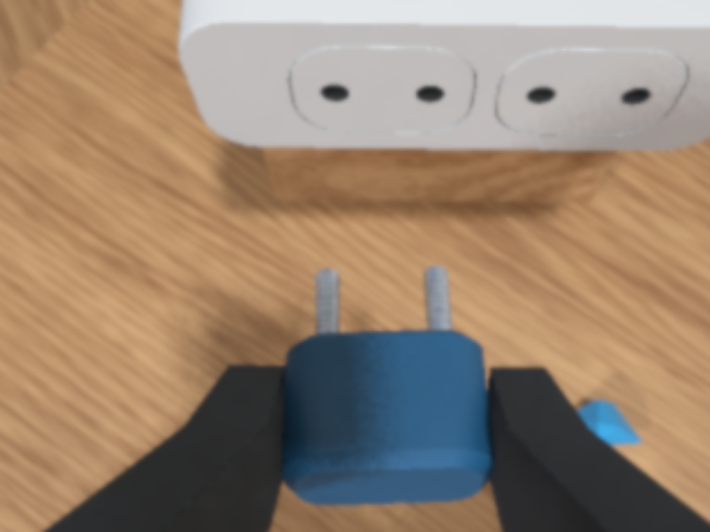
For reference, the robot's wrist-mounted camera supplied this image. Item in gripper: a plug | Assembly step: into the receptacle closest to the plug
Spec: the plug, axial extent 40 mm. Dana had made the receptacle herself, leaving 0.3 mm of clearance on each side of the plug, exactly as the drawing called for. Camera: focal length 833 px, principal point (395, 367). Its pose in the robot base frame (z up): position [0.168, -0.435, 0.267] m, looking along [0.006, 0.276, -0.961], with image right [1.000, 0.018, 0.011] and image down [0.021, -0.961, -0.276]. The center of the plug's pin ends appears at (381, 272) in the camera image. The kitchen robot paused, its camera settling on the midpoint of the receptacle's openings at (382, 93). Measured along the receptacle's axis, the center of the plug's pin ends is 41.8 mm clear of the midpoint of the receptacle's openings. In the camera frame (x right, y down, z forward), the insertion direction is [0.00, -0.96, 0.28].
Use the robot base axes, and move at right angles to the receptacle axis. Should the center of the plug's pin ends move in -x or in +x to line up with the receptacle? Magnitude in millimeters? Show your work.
Move right ≈ -0.1 mm, along [1.00, 0.01, -0.01]
Move away from the camera ≈ 8.1 mm, along [-0.01, 0.00, -1.00]
x: -0.1 × 1.0 + 8.1 × -0.01 = -0.2 mm
=> 0.2 mm -x

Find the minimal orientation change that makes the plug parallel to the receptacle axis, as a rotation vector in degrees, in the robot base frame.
[14, 0, -2]

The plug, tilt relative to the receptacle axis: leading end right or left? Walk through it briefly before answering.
Leading end at (381, 272)
30 mm back along its center line: (387, 425)
If it were straight, that would be at (379, 440)
The difference has a component of 7.0 px right
At about 6.16 px/mm, that's 7.0 / 6.16 = 1.1 mm
Its tail end leans asin(1.1 / 30) = 2° that way, so its leading end points left
=> Left

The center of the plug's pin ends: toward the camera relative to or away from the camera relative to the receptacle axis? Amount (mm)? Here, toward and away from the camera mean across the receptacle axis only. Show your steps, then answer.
Leading end at (381, 272), receptacle at (382, 93)
Gap along the axis ≈ 41.8 mm
Pushed straight in, it lands at (383, 68)
Its miss has a component of 25.2 px toward the camera
Scale that way ≈ 3.11 px/mm
Offset = 25.2 / 3.11 = 8.1 mm
=> 8.1 mm toward

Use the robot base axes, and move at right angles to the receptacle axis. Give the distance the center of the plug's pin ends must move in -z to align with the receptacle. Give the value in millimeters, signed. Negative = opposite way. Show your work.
Move right ≈ -0.1 mm, along [1.00, 0.01, -0.01]
Move away from the camera ≈ 8.1 mm, along [-0.01, 0.00, -1.00]
z: -0.1 × -0.01 + 8.1 × -1.0 = -8.1 mm
=> 8.1

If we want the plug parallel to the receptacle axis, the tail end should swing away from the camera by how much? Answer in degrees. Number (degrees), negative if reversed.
14

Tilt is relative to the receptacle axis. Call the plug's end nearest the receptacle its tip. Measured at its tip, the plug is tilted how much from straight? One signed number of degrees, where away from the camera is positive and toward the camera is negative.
+14°

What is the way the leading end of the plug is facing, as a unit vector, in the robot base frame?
[-0.05, 0.97, -0.25]

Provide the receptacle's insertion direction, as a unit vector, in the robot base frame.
[-0.01, 1.00, 0.00]

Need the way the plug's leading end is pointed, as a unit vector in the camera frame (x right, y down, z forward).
[-0.04, -0.86, 0.50]

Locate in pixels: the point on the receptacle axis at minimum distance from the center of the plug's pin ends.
(380, 289)
